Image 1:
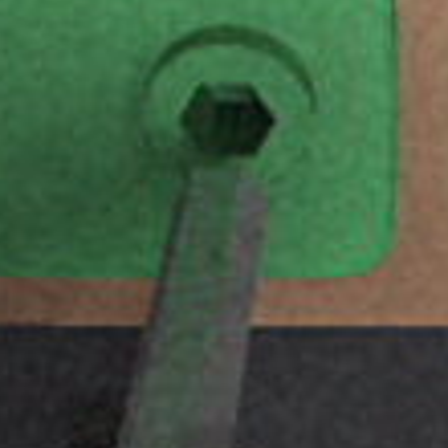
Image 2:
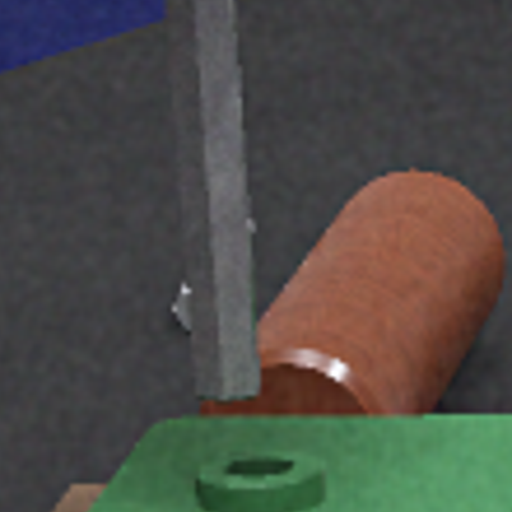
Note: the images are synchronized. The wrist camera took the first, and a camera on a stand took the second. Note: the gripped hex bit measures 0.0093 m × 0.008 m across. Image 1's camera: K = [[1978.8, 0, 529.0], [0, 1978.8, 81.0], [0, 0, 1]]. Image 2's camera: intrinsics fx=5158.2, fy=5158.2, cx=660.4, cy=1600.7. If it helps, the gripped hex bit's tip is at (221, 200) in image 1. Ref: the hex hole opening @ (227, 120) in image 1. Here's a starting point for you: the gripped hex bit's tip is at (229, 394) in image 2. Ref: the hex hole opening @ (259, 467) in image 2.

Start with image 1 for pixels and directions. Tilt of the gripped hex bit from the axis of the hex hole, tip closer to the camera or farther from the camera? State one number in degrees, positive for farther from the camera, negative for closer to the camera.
0
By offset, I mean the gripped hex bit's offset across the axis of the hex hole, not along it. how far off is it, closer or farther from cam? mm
farther, 3 mm
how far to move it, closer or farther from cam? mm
closer, 3 mm
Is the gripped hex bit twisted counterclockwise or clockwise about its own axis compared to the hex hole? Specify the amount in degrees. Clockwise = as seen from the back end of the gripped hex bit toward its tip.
Counterclockwise, 3 deg
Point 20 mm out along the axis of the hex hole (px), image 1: (204, 232)
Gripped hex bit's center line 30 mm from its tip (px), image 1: (183, 396)
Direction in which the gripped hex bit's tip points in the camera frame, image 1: [-0.03, -0.49, 0.87]
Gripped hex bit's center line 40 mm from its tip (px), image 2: (205, 80)
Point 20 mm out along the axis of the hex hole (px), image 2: (248, 314)
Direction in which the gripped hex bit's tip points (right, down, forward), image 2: [0.04, 0.88, 0.47]
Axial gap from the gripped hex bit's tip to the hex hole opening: 10 mm
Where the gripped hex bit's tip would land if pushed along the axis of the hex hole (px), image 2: (234, 468)
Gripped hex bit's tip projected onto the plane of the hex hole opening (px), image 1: (231, 148)
